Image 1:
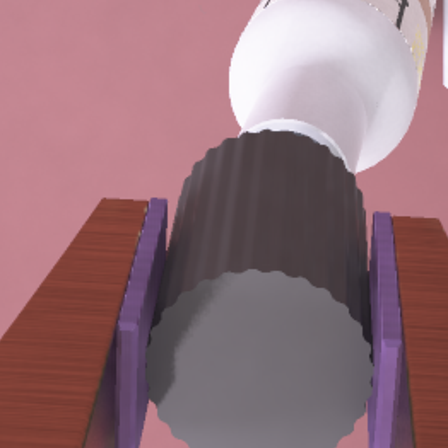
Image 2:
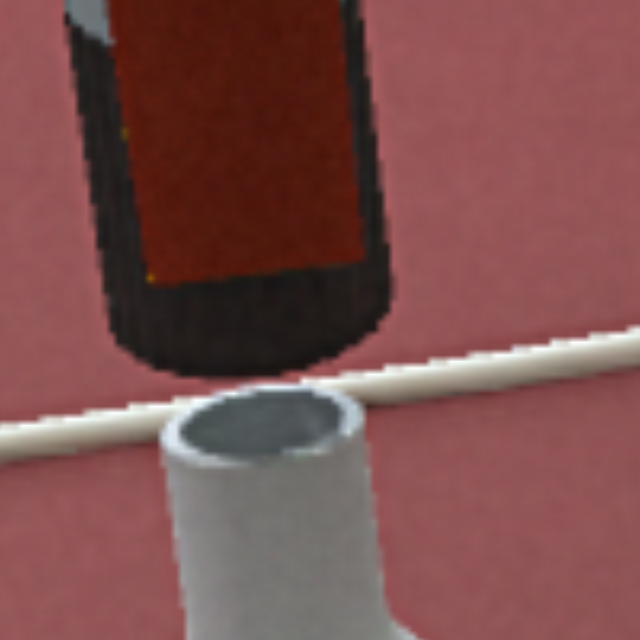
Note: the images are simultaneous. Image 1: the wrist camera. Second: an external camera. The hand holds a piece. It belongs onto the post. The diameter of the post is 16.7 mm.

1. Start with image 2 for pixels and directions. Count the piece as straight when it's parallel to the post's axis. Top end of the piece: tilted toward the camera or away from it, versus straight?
Toward
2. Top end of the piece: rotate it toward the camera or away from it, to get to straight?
Away
